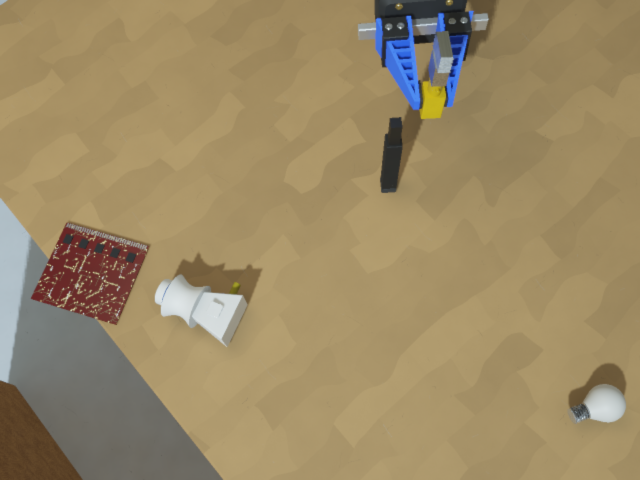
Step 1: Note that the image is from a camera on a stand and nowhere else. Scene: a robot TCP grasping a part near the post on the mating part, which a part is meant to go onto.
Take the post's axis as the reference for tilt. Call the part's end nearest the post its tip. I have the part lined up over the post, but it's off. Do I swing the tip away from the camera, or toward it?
Away from the camera.

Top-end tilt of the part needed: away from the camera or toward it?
The top end needs tilting 6° toward the camera.

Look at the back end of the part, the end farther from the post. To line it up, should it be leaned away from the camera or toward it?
Toward it

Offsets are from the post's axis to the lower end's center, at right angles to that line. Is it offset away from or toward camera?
Away

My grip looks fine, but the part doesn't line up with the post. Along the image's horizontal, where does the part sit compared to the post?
To the right of it.
